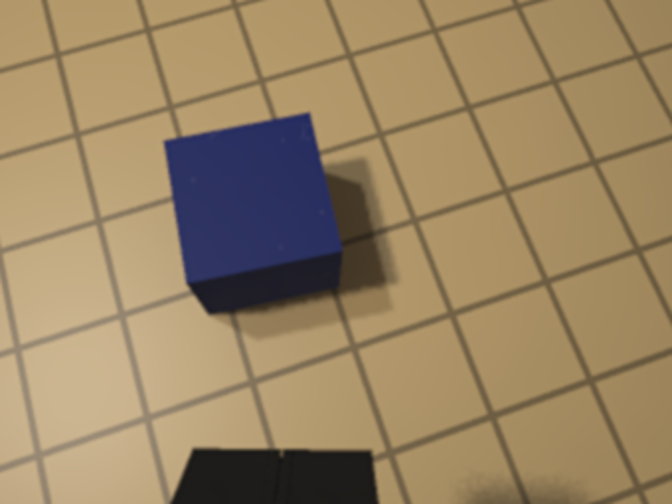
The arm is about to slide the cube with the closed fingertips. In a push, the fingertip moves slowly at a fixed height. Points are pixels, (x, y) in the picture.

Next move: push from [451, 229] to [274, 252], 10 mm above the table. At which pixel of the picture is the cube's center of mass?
[256, 218]

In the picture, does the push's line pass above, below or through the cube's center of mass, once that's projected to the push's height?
Below it

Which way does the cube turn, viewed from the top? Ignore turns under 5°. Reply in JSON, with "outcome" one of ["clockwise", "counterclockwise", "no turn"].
{"outcome": "clockwise"}
